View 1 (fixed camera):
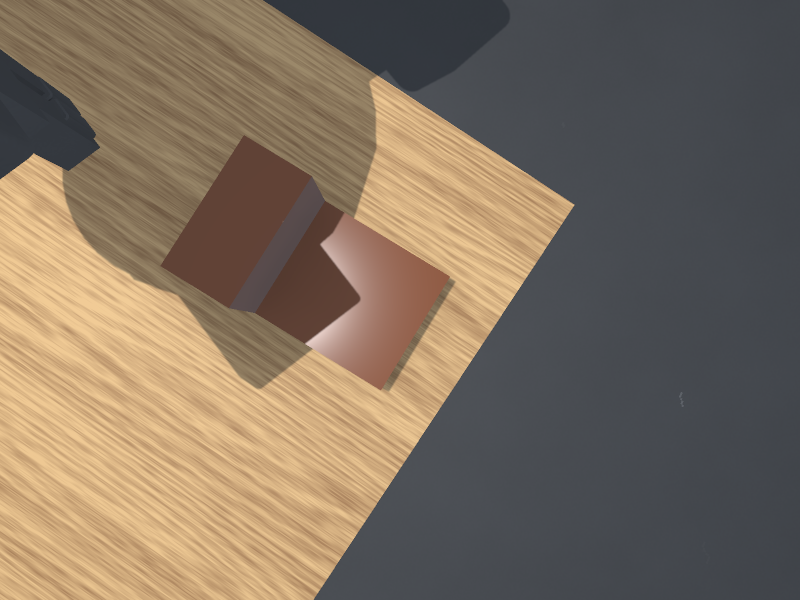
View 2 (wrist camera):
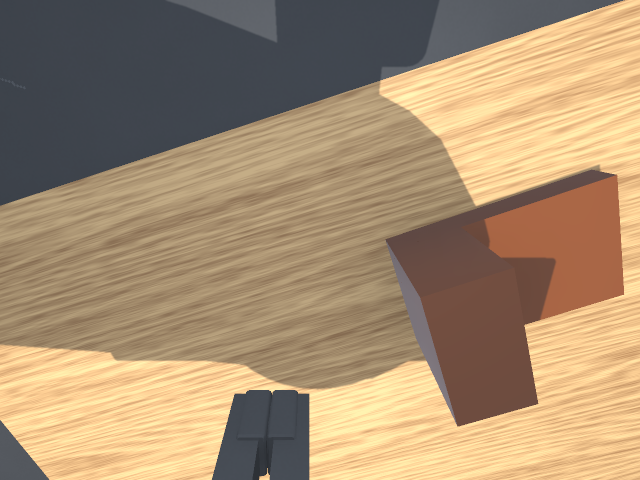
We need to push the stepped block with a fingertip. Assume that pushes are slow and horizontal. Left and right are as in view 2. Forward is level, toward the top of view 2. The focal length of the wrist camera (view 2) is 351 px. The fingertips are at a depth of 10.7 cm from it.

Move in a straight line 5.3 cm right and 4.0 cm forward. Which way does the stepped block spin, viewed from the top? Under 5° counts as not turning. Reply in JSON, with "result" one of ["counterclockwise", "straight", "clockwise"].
{"result": "clockwise"}

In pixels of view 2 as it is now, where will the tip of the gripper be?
(465, 289)

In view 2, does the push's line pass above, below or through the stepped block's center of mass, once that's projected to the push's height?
Above it

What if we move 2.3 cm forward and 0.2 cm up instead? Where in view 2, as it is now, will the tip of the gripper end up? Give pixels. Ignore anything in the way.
(268, 348)

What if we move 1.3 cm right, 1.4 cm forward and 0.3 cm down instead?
(316, 365)

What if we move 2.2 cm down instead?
(278, 360)
